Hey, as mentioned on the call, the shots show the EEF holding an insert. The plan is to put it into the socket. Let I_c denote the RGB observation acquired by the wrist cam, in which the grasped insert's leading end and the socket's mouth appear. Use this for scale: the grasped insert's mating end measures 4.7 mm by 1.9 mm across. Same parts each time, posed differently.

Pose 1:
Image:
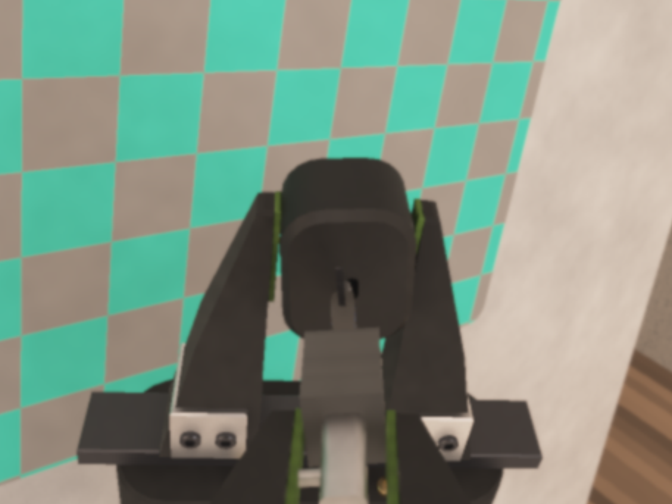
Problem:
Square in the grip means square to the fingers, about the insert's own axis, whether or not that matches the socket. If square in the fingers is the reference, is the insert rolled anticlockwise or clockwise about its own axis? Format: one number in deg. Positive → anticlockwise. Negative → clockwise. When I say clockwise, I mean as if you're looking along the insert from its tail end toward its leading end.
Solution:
5

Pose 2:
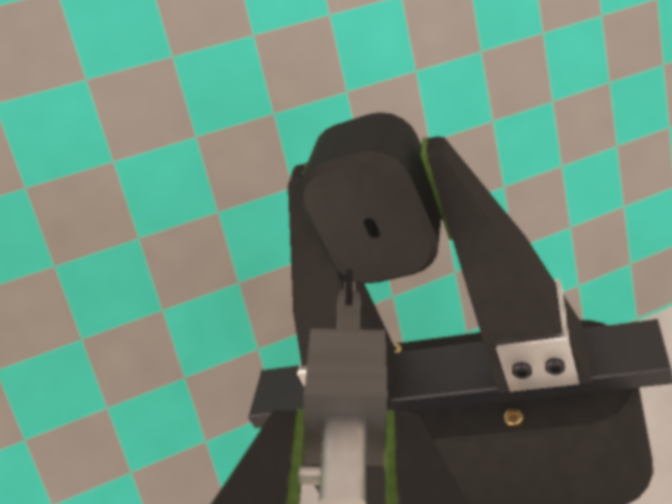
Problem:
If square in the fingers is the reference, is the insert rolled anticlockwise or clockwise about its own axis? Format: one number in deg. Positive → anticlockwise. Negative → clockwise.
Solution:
0

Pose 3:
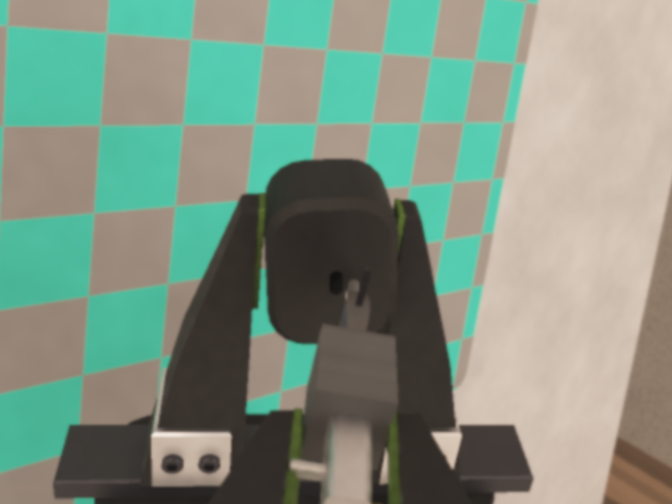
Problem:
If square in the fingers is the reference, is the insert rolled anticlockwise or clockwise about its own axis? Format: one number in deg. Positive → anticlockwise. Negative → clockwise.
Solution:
-11

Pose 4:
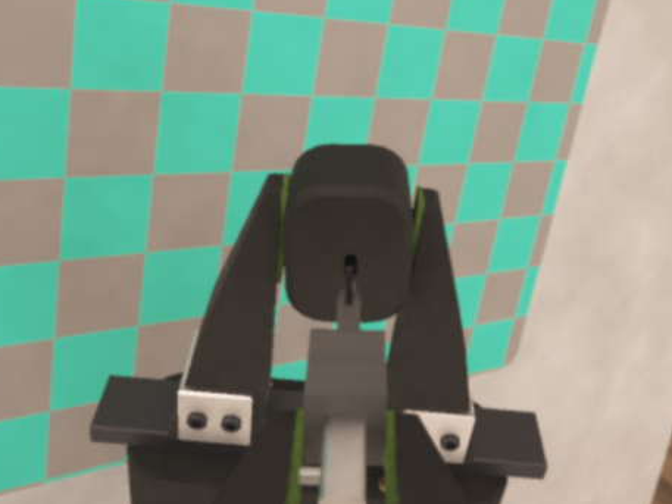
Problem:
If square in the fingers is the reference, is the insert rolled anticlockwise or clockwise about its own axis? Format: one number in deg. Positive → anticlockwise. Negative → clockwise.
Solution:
0

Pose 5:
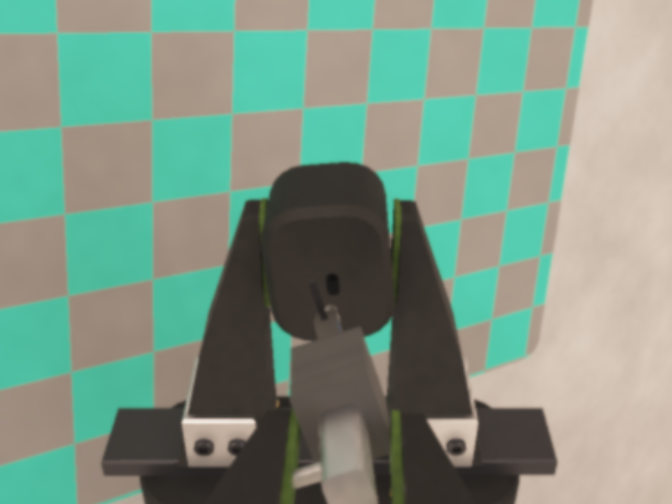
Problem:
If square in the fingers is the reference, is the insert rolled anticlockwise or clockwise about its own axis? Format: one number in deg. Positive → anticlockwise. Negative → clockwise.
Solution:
18

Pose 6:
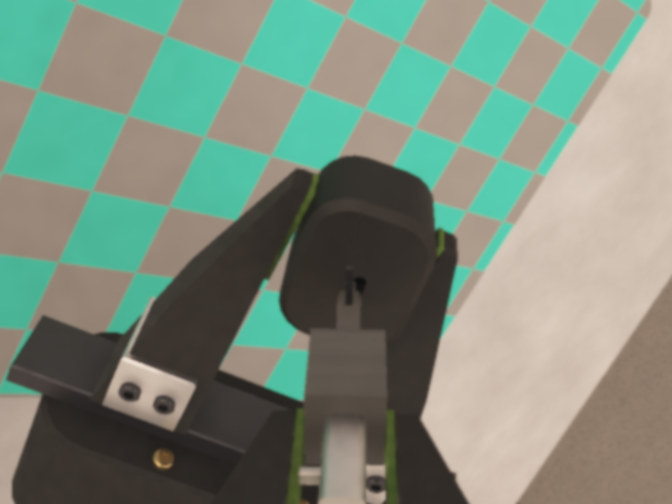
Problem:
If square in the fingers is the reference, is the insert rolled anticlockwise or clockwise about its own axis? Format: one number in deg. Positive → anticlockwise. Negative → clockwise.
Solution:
0
